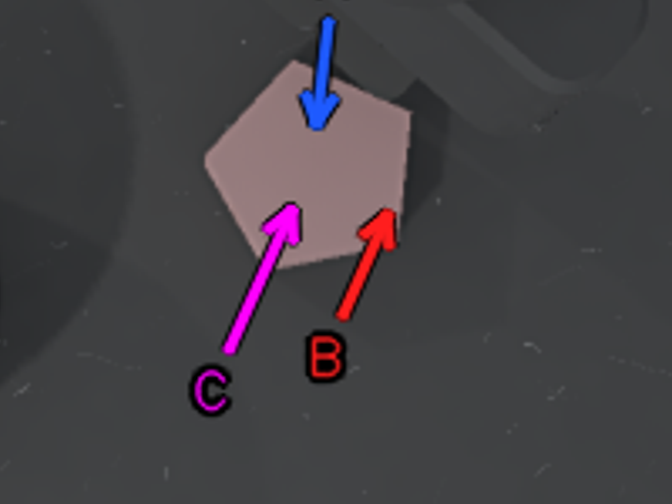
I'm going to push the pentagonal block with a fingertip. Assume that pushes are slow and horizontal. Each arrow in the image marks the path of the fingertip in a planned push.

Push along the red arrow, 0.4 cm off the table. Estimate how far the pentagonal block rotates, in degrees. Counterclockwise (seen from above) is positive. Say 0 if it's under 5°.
36
